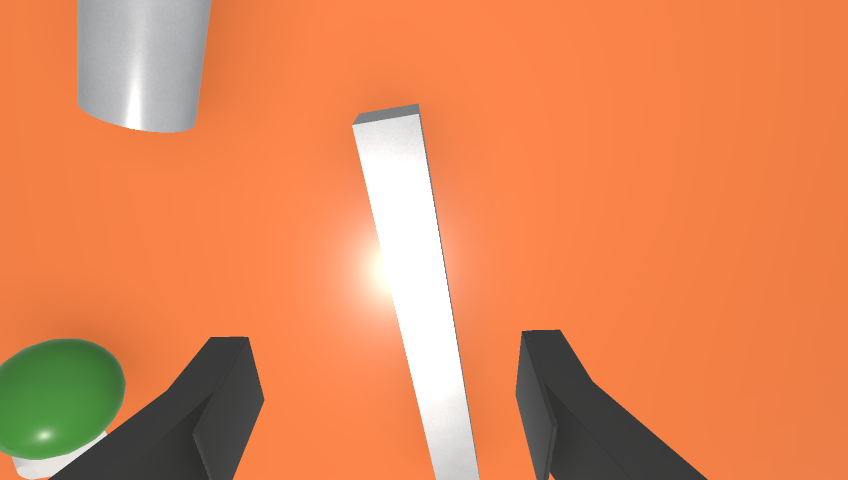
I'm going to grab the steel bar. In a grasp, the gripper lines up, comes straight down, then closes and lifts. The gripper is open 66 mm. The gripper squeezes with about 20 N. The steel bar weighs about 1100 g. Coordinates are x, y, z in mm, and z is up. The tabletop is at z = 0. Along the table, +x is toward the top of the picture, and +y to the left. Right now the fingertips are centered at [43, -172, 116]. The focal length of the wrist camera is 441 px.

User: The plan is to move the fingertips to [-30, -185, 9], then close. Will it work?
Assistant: Yes.

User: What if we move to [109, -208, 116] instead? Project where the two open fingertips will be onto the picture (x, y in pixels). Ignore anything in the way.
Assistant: [390, 99] and [746, 92]

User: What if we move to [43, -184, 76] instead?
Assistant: [333, 282] and [530, 278]

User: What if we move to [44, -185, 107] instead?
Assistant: [315, 344] and [559, 339]

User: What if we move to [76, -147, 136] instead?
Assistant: [51, 313] and [419, 305]

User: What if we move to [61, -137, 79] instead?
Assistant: [173, 239] and [387, 234]

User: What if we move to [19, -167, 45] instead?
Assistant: [310, 291] and [467, 287]

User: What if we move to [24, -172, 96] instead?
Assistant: [288, 368] and [499, 364]

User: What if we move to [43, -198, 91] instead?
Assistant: [371, 309] and [588, 305]
